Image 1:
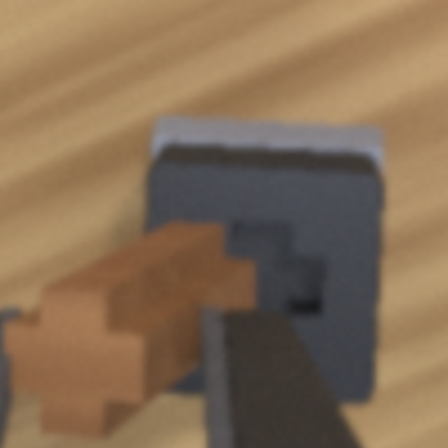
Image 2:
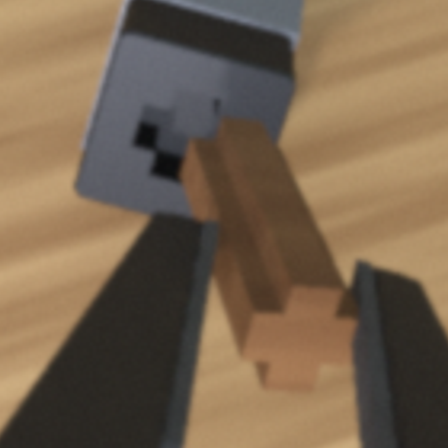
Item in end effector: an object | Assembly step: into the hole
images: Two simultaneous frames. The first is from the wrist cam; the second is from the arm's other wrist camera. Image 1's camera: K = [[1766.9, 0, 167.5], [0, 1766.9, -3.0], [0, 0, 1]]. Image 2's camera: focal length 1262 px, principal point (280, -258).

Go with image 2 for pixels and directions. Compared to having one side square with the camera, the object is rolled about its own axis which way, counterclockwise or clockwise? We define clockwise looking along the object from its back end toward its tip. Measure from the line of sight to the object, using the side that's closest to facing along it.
Clockwise
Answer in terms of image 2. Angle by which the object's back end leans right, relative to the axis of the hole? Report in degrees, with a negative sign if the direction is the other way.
13.8
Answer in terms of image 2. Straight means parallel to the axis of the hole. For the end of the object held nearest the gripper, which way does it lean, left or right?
right
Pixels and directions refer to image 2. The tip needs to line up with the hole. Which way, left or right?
Left
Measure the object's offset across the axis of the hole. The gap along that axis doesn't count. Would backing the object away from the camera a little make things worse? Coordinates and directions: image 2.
Yes
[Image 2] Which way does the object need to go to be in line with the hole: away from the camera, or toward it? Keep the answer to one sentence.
It needs to go toward the camera.
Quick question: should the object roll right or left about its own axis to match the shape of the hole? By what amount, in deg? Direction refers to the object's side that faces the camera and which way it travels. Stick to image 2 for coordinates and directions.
Right, 2.2°
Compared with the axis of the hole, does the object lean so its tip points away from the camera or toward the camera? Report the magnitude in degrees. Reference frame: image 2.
Toward, 3.2°
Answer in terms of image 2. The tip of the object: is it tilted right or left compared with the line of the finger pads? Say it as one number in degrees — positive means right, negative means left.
-18.2
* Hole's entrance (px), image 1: (260, 283)
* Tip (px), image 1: (196, 283)
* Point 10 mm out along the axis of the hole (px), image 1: (258, 306)
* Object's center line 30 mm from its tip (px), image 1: (85, 355)
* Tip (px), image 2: (230, 161)
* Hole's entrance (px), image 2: (184, 137)
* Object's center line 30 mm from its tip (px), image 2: (295, 321)
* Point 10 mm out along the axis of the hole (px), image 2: (179, 177)
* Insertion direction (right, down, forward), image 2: [-0.02, -0.15, 0.99]
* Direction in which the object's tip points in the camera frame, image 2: [-0.25, -0.22, 0.94]
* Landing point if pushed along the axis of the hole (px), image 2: (230, 151)
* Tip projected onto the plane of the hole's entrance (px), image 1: (198, 278)
